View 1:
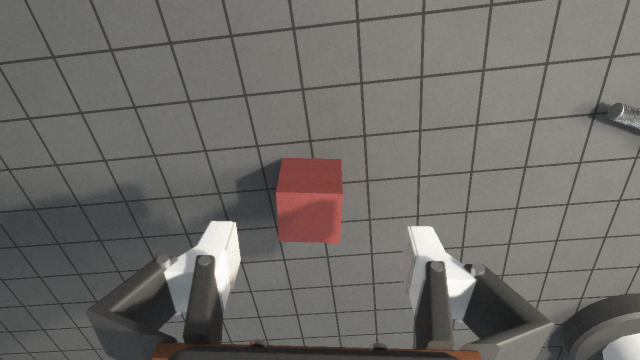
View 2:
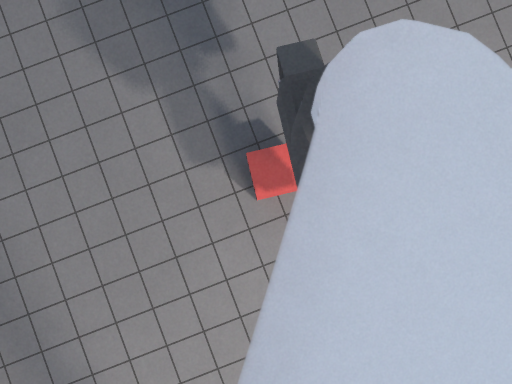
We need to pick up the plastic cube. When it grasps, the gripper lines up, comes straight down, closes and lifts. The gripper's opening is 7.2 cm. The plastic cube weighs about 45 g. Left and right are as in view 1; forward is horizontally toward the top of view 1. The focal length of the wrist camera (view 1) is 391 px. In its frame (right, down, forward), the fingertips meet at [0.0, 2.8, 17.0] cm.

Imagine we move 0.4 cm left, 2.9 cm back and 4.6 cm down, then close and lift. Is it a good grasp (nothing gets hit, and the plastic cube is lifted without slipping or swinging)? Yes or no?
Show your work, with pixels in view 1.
Open fingertips: [253, 223] and [378, 226]
Their height above the table: 4.0 cm
Way in: clear.
Between the pads: nothing. They close 0.3 cm short of it.
Answer: No
